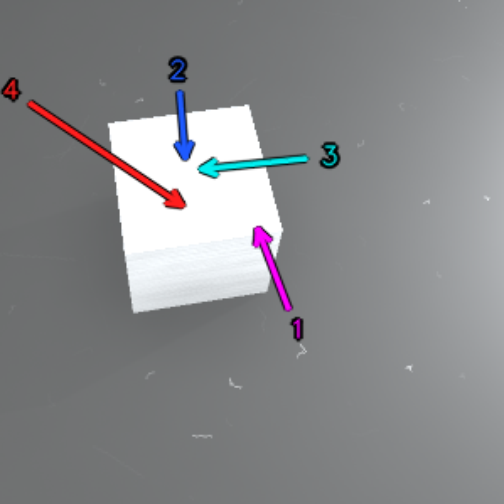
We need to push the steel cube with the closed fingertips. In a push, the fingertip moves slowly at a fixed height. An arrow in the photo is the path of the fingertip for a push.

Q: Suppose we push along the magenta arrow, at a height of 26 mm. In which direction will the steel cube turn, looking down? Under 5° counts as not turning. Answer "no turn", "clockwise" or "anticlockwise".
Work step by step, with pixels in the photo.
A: The push goes from [288, 308] to [258, 229].
In the photo, it goes mostly up.
The center of mass is at [190, 210].
The push's line passes right of the center of mass.
Pushing up, right of the center of mass, turns it counterclockwise.
Answer: anticlockwise
